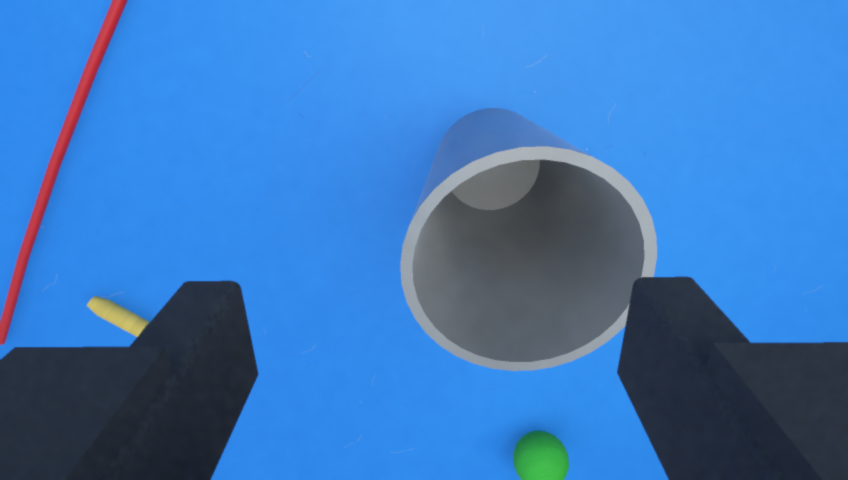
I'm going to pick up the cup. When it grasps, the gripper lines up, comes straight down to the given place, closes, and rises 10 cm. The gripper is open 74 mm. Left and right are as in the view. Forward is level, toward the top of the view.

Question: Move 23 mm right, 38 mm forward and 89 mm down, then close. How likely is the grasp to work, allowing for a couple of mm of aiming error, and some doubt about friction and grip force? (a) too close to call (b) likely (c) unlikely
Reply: c

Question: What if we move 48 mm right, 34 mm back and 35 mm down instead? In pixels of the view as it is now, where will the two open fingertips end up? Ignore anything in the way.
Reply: (473, 354) and (730, 352)

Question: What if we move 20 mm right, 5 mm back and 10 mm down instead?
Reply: (358, 320) and (694, 317)

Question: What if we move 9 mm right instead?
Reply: (296, 328) and (667, 326)

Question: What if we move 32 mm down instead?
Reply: (291, 254) and (580, 251)

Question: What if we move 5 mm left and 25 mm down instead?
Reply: (265, 267) and (568, 265)

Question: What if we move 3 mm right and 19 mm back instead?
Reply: (279, 401) and (622, 400)

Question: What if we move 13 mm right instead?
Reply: (314, 328) and (685, 326)
